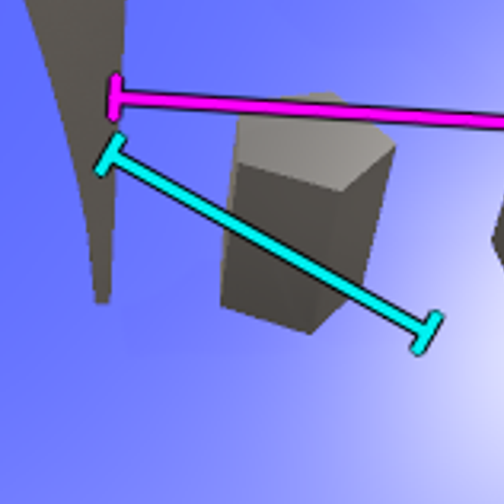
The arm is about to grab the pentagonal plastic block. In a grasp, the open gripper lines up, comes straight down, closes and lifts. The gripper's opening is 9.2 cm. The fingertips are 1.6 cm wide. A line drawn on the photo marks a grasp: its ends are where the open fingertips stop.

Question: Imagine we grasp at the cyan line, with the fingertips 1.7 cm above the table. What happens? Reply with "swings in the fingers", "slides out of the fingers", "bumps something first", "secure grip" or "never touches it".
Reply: secure grip
